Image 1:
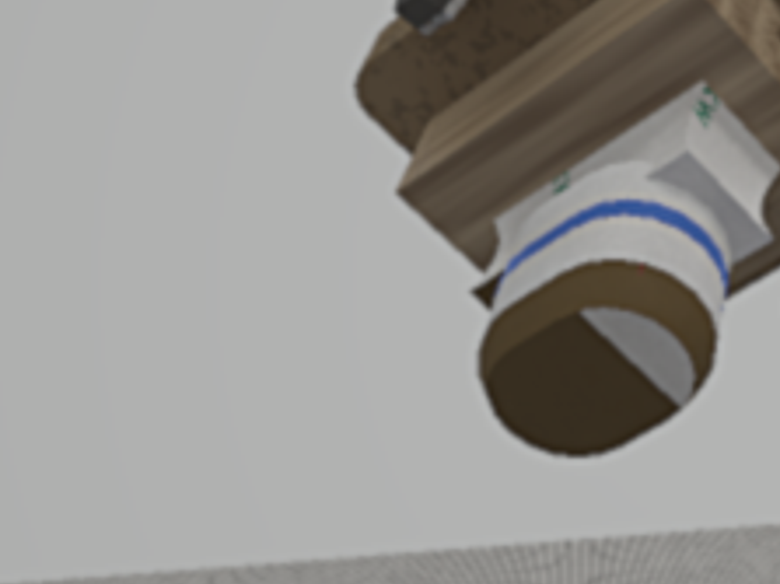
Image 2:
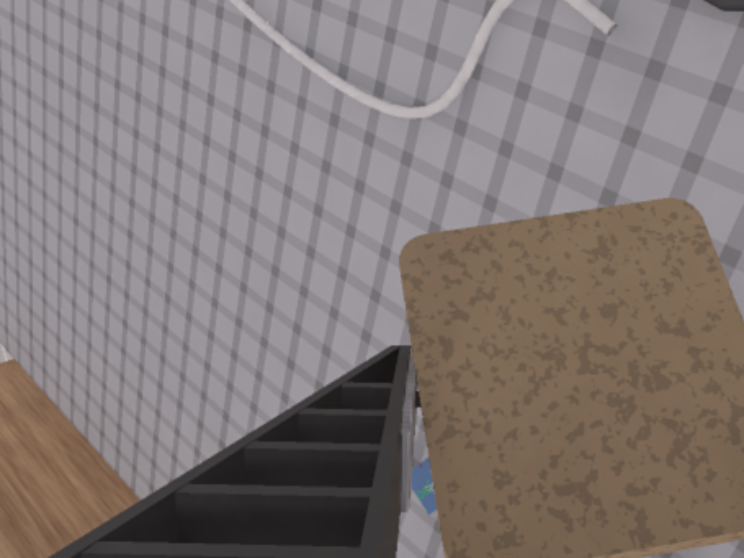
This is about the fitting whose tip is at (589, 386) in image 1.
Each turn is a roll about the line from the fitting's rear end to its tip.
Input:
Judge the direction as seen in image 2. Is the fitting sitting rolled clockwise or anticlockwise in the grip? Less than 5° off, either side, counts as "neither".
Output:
anticlockwise

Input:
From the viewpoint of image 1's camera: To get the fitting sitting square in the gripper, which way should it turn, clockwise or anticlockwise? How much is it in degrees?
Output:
anticlockwise, 10.2°

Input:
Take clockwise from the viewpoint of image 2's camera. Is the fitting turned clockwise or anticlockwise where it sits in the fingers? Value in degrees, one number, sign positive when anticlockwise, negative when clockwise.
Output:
10.2
